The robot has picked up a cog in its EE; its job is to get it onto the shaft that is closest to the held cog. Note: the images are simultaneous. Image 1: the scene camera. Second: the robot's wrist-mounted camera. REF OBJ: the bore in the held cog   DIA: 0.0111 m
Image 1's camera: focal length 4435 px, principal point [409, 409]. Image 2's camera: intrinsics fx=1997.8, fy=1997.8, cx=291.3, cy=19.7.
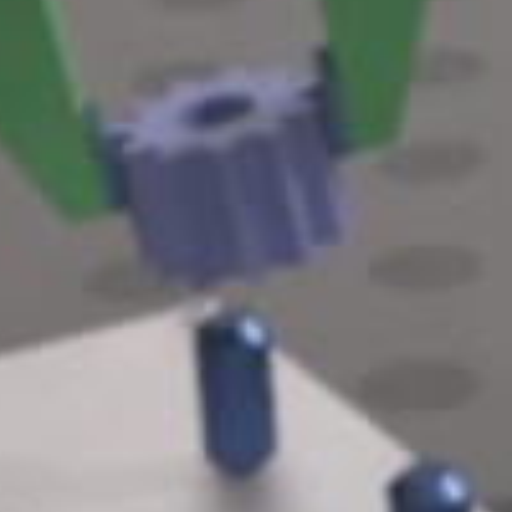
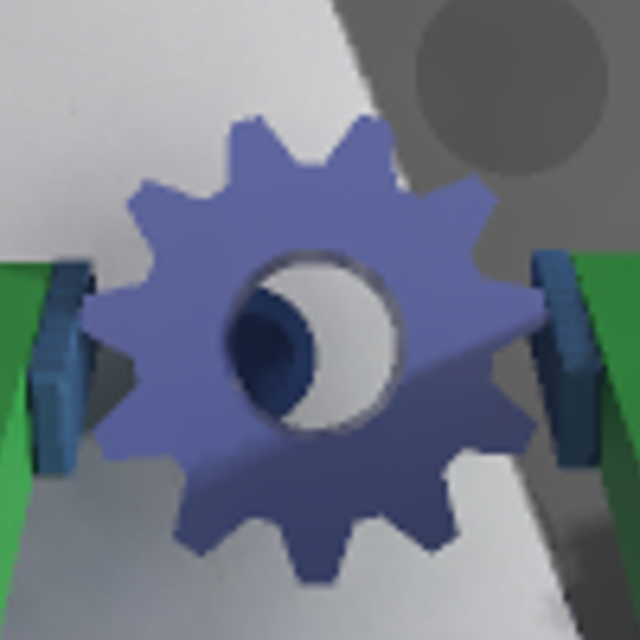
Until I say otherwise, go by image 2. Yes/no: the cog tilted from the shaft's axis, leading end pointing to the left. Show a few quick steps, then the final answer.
Leading end at [313, 345]
10 mm back along its center line: [313, 344]
If it were straight, that would be at [336, 344]
The difference has a component of 23.0 px to the left
At about 15.52 px/mm, that's 23.0 / 15.52 = 1.5 mm
Its rear end leans asin(1.5 / 10) = 9° that way, so its leading end points to the right
=> No
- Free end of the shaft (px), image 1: [229, 316]
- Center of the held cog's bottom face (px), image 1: [247, 243]
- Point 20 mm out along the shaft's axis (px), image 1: [216, 176]
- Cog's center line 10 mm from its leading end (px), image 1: [230, 174]
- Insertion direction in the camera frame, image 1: [0.06, 0.91, 0.42]
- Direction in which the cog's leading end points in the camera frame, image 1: [0.21, 0.88, 0.42]
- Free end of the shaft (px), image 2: [249, 357]
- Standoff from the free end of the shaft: 9.8 mm
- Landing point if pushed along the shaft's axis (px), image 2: [293, 346]
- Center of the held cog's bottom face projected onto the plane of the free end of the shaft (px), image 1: [253, 312]
